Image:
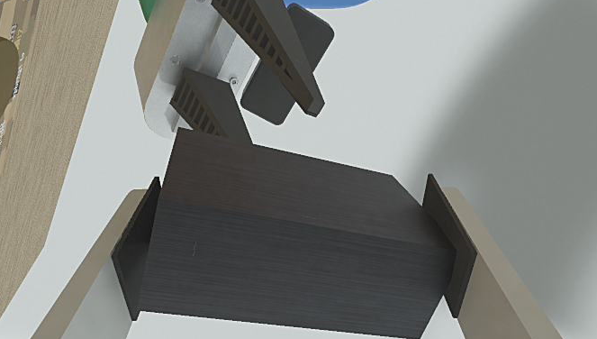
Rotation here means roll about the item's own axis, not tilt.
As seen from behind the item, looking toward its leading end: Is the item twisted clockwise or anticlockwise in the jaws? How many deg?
Clockwise, 17 degrees
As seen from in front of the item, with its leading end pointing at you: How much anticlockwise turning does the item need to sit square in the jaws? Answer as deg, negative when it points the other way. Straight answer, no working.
-17
